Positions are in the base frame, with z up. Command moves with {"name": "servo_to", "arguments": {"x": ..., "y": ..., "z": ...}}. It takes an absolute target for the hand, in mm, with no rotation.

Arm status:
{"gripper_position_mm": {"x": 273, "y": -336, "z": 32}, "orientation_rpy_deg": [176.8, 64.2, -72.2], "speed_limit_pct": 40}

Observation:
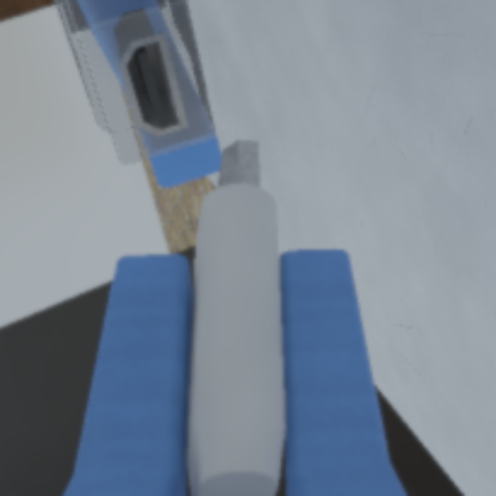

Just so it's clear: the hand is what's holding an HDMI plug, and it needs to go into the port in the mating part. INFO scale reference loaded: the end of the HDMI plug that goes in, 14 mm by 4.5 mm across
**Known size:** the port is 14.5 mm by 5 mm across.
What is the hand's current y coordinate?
-336
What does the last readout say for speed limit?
40%
